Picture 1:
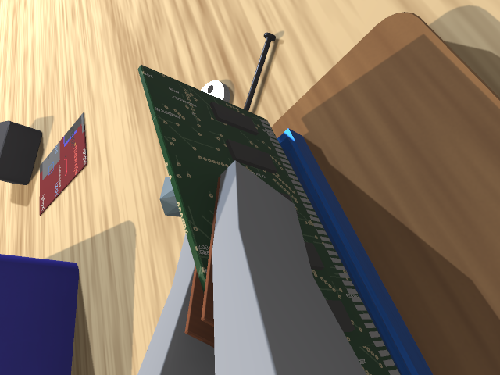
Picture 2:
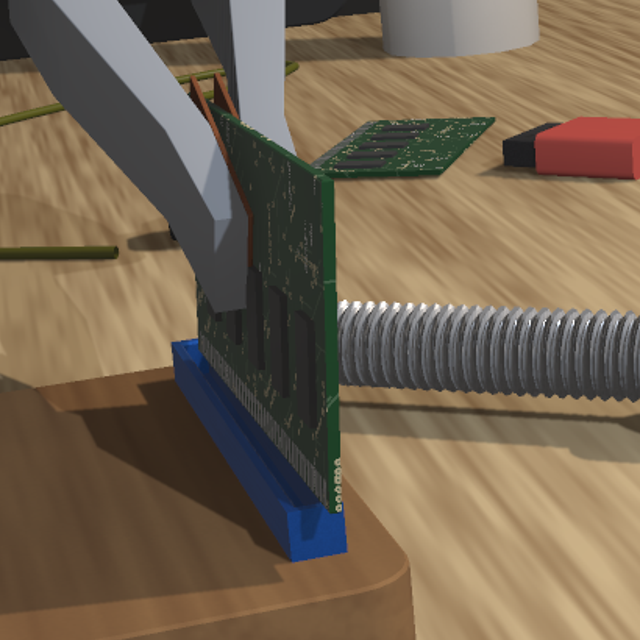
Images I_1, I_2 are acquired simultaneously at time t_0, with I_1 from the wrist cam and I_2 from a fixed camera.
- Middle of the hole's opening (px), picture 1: (343, 264)
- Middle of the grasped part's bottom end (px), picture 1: (322, 229)
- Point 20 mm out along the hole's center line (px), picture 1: (292, 253)
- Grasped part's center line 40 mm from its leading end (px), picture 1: (190, 202)
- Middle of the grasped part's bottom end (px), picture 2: (260, 421)
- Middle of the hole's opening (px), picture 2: (245, 411)
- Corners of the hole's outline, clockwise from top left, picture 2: (182, 343), (205, 339), (326, 500), (296, 505)
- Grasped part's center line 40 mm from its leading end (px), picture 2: (251, 149)
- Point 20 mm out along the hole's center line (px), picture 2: (231, 283)
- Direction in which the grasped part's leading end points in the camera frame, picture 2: [0.01, 0.97, 0.26]
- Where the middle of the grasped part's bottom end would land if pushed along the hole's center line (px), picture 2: (261, 430)
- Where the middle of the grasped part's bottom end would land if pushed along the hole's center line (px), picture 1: (325, 230)

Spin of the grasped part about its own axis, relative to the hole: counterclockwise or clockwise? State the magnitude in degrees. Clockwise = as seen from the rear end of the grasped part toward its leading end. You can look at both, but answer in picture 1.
Counterclockwise, 1°

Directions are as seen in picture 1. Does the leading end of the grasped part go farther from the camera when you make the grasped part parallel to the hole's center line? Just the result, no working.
Yes

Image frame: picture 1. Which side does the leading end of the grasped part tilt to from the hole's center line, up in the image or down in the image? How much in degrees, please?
Up, 3°

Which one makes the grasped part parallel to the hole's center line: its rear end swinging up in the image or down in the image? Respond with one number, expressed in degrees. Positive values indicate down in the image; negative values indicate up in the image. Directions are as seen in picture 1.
-3

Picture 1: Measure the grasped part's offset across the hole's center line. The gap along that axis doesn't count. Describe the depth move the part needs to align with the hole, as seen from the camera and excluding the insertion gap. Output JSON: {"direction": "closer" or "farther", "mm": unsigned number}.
{"direction": "closer", "mm": 7.2}

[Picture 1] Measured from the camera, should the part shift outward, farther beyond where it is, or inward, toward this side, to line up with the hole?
Inward

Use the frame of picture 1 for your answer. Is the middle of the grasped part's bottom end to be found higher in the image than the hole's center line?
Yes

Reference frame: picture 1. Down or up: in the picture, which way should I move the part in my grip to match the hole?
down

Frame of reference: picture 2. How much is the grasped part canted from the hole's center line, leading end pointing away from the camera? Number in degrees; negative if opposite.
-1
